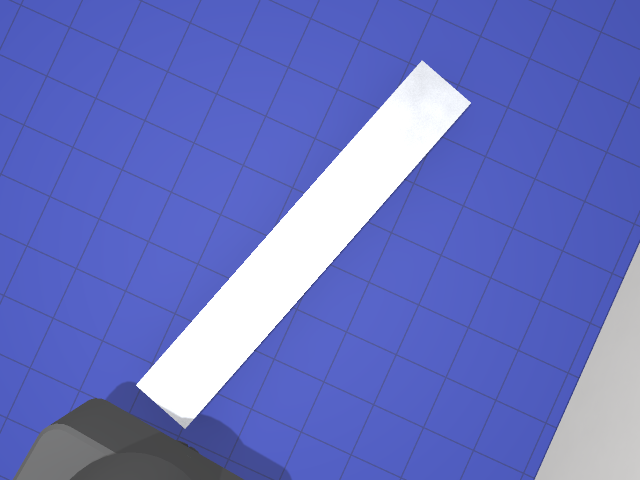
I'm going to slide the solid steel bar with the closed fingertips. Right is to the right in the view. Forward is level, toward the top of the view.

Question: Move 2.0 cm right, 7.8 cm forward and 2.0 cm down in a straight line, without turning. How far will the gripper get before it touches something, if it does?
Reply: About 0.9 cm
